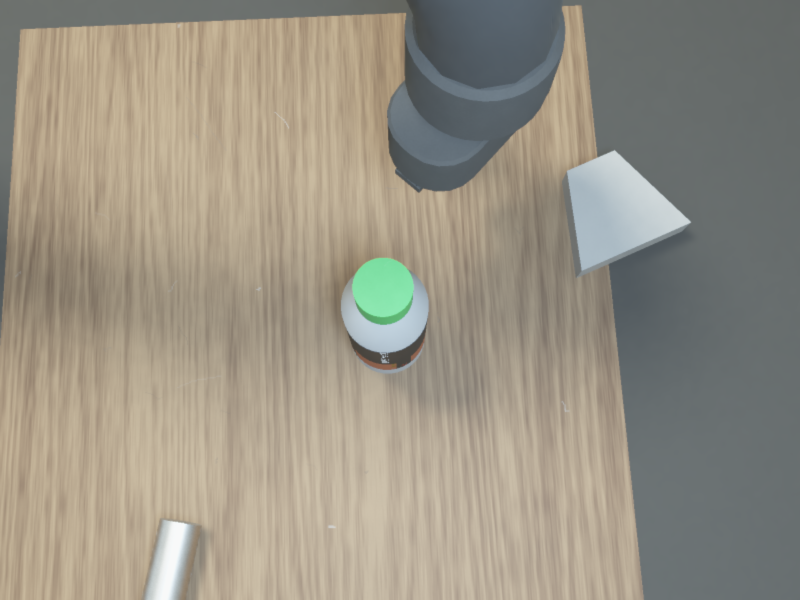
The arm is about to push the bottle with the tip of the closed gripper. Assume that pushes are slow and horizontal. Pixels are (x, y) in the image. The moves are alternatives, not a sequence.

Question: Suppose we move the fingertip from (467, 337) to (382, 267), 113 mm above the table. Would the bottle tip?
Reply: Yes

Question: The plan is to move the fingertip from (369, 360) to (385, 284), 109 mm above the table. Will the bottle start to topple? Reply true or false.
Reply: true
